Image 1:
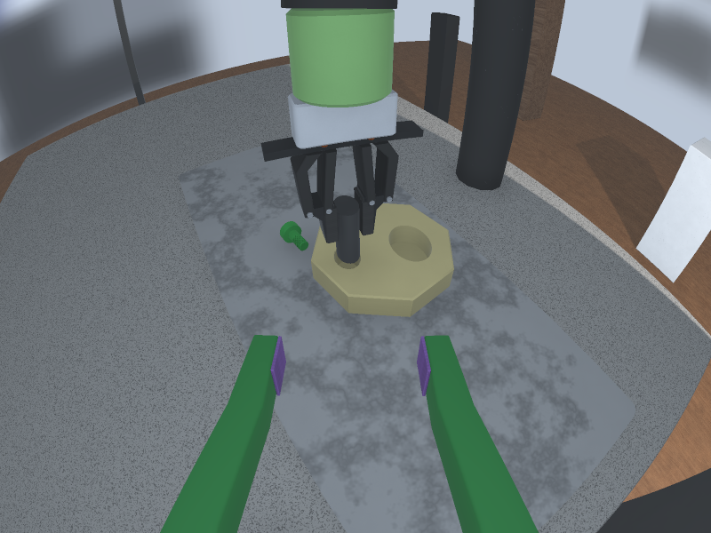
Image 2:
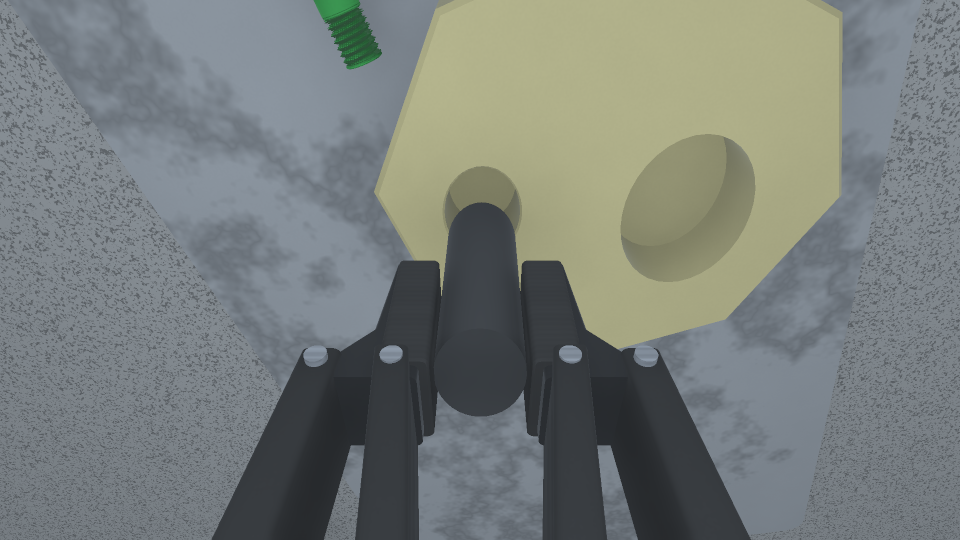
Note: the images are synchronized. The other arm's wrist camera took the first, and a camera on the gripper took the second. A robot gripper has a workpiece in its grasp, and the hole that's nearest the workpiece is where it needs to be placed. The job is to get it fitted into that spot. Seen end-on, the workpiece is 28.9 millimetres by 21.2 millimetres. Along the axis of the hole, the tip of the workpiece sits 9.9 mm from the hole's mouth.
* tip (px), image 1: (348, 252)
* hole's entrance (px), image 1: (347, 256)
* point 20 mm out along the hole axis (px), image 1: (346, 241)
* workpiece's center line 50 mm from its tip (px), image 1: (346, 210)
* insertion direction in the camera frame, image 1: [0.01, 0.69, 0.73]
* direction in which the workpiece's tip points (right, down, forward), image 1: [0.02, 0.68, 0.73]
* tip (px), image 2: (481, 243)
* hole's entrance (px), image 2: (482, 213)
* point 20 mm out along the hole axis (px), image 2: (482, 248)
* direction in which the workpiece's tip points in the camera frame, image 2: [0.01, -0.59, 0.81]
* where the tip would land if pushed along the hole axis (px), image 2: (481, 226)
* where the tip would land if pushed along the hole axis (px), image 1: (348, 260)
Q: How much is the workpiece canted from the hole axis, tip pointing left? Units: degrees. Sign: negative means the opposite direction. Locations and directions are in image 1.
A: -1
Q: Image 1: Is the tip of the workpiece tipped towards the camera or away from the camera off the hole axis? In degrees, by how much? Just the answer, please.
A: 0°
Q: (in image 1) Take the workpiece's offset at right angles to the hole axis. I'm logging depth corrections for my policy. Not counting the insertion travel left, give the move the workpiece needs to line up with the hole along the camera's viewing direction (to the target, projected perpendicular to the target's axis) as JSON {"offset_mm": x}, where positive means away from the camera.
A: {"offset_mm": 5}
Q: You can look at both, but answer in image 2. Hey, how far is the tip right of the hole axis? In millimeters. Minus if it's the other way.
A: 0
